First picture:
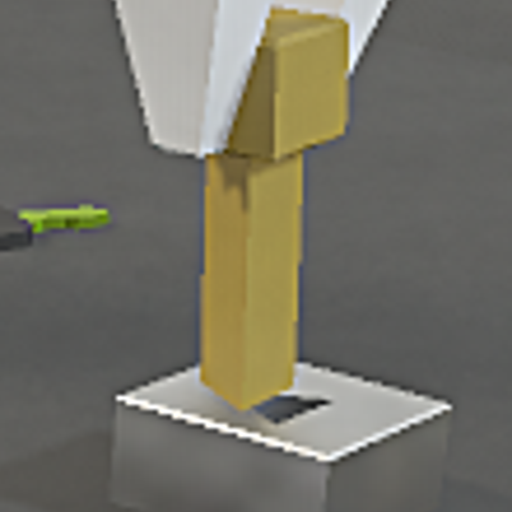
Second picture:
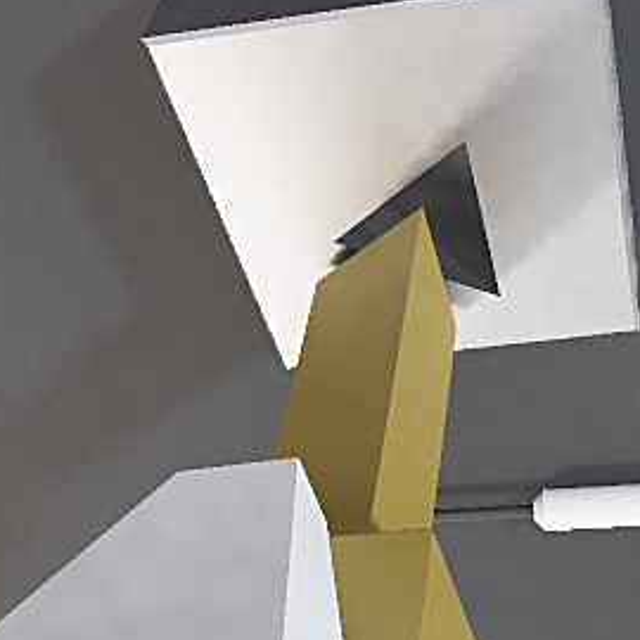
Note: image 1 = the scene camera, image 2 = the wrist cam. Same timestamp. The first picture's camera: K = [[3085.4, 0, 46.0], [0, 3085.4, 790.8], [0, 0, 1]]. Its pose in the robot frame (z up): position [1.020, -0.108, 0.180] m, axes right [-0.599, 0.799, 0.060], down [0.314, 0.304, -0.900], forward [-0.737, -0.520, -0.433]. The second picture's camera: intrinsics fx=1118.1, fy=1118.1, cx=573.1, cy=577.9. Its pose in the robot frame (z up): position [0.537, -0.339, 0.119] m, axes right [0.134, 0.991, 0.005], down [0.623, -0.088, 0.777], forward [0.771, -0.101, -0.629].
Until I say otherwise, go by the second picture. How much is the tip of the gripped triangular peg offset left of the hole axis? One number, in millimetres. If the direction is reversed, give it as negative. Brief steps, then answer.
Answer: Leading end at (398, 273), hole at (433, 229)
Gap along the axis ≈ 1.7 mm
Pushed straight in, it lands at (400, 264)
Its miss has a component of 27.8 px left
Scale that way ≈ 9.76 px/mm
Offset = 27.8 / 9.76 = 2.8 mm
Answer: 2.8
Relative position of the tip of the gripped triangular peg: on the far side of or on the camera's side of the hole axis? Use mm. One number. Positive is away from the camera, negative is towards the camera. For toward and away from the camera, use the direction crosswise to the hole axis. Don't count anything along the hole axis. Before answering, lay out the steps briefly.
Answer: The second picture: leading end at (398, 273), hole at (433, 229)
The first picture: leading end at (245, 393), hole at (278, 404)
Let g be the gap along the axis, d the offset away from the second picture's camera, and s the offset to the right in the second picture
s ≈ -2.8 mm
In the second picture it looks 5.0 mm out along the axis: 0.56 g + 0.83 d + 0.02 s = 5.0
In the first picture it looks 1.3 mm out along the axis: 0.95 g - 0.19 d - 0.25 s = 1.3
Solving: g = 1.6 mm, d = 5.0 mm
Answer: 5.0
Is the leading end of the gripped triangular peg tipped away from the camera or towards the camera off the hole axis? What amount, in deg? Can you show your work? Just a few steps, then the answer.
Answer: Leading end at (398, 273)
30 mm back along its center line: (360, 493)
If it were straight, that would be at (366, 480)
The difference has a component of 13.8 px away from the camera
At about 7.7 px/mm, that's 13.8 / 7.7 = 1.8 mm
Its rear end leans asin(1.8 / 30) = 3° that way, so its leading end points towards the camera
Answer: towards, 3°
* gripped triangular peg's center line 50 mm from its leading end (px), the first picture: (255, 92)
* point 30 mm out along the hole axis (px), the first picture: (296, 227)
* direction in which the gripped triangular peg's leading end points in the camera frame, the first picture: [0.00, 0.89, 0.45]
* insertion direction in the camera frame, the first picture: [-0.06, 0.90, 0.43]
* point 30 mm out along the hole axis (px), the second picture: (407, 432)
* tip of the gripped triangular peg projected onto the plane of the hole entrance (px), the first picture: (244, 403)
